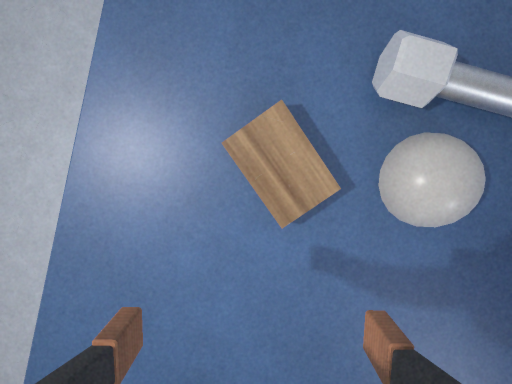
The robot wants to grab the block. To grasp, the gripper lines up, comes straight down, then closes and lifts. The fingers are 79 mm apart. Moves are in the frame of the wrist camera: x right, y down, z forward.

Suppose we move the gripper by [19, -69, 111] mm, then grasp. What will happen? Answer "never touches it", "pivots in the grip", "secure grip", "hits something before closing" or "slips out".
secure grip

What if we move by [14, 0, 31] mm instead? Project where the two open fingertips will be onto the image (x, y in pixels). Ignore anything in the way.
[199, 295] and [368, 297]

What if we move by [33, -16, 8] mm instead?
[235, 276] and [440, 279]

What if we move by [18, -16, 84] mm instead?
[221, 241] and [343, 242]

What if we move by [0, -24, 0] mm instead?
[143, 259] and [363, 262]

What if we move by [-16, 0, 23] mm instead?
[127, 301] and [307, 304]

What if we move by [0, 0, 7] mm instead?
[150, 317] and [356, 320]
